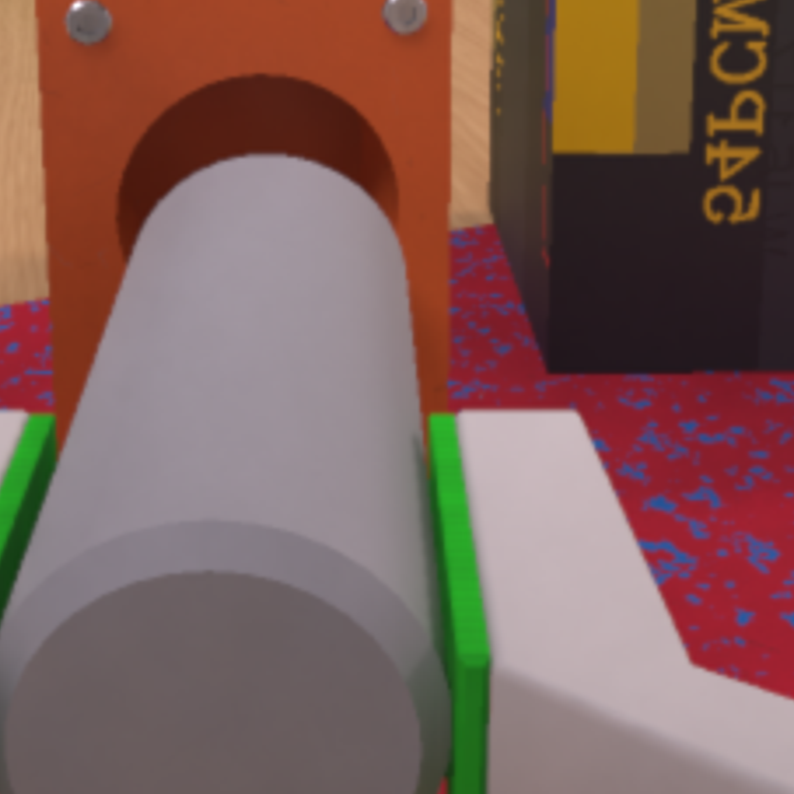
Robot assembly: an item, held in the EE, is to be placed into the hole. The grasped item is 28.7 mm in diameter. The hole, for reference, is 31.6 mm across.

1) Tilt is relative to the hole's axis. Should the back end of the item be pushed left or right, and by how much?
Right, 9°
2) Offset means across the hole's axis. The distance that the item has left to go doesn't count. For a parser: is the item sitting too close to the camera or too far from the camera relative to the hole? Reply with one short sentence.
It is too far from the camera.
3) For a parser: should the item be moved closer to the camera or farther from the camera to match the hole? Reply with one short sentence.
It should be moved closer to the camera.
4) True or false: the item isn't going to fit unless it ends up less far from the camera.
True
